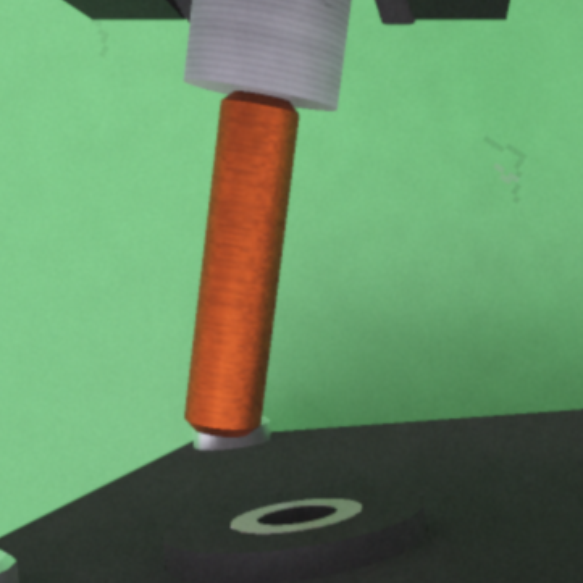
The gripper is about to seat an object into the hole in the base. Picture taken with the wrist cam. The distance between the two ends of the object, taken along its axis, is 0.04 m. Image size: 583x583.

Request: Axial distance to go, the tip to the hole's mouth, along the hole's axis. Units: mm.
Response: 5.6 mm
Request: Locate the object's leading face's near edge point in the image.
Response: [221, 437]
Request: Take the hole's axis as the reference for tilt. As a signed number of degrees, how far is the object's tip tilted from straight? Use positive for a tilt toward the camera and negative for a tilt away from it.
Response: -4°
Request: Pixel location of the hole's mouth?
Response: [297, 515]
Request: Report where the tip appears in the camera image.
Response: [221, 431]
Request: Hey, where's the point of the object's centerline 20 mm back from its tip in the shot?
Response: [266, 57]
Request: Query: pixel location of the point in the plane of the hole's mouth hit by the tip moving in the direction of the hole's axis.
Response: [233, 531]
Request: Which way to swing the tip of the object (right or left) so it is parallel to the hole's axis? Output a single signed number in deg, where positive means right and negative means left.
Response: 13
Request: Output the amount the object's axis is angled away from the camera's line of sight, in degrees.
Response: 77°
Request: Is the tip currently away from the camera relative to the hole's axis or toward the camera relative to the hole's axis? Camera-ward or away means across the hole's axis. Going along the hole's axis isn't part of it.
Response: Toward
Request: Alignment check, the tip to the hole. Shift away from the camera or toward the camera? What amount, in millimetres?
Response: Away, 1.6 mm
